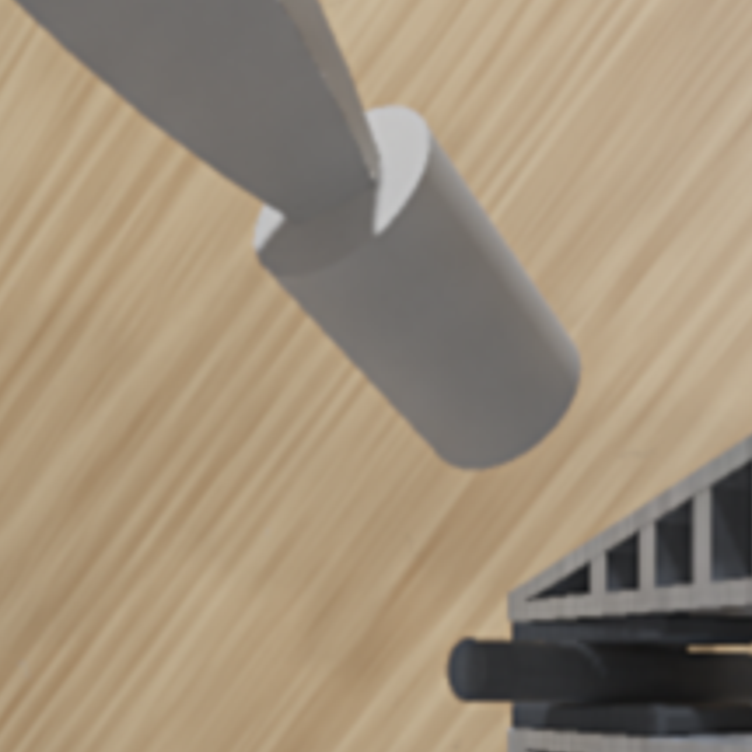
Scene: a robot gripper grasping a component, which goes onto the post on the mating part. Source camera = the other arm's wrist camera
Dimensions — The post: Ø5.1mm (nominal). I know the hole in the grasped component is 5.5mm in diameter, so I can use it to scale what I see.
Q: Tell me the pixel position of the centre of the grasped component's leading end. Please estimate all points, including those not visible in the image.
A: [504, 399]

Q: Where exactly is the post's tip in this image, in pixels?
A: [466, 669]

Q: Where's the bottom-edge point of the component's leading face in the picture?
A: [471, 472]

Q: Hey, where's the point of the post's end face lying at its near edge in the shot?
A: [486, 675]

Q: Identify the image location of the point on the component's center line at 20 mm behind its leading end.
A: [329, 179]

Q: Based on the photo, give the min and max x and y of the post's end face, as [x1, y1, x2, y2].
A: [446, 637, 486, 702]

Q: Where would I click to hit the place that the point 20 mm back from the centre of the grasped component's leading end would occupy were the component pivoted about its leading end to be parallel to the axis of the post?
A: [237, 339]

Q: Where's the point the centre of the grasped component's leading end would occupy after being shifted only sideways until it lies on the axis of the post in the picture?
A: [415, 668]

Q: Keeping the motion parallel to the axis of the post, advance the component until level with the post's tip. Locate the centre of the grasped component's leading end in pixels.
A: [556, 410]

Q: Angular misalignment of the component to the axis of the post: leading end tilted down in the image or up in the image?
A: down

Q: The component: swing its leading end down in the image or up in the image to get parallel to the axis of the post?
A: up

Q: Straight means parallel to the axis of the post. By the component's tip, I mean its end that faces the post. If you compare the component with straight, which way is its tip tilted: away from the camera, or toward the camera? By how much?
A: Away from the camera, 13 degrees

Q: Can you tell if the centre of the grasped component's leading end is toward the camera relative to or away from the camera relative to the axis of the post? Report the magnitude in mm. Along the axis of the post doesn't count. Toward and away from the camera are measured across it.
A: 6.7 mm toward

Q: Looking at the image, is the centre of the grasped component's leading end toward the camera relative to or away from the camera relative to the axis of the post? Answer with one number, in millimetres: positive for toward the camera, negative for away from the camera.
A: 6.7

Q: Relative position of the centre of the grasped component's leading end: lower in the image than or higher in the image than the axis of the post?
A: higher

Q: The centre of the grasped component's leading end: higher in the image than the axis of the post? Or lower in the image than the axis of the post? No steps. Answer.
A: higher
